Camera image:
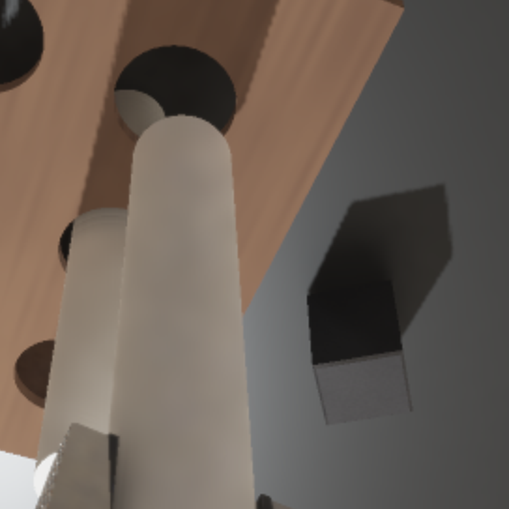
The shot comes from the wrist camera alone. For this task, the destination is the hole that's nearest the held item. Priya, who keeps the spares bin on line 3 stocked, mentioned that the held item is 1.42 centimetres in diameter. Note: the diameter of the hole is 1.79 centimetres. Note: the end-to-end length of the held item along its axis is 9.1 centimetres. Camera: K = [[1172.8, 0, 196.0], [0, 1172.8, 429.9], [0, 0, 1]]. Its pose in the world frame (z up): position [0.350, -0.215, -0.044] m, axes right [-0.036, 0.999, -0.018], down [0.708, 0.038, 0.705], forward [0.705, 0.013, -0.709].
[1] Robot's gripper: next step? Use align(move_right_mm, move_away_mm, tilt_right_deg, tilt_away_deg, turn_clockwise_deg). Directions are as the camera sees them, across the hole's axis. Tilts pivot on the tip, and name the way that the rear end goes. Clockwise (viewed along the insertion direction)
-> align(-1.5, -5.4, -1, 8, 0)
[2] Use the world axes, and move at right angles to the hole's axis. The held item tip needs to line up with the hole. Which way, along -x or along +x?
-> -x
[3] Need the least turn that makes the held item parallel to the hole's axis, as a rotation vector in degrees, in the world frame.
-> [1, 8, 0]
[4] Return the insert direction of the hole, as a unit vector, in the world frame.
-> [0.00, 0.00, -1.00]
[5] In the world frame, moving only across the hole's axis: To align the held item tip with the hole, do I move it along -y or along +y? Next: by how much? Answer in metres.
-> 0.0014 m -y
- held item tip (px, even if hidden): [182, 159]
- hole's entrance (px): [174, 103]
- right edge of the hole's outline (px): [236, 107]
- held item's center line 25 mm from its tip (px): [181, 242]
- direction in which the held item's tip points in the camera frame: [-0.01, -0.60, 0.80]
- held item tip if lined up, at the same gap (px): [173, 125]
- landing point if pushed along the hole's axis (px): [183, 136]
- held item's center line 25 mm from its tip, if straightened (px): [177, 264]
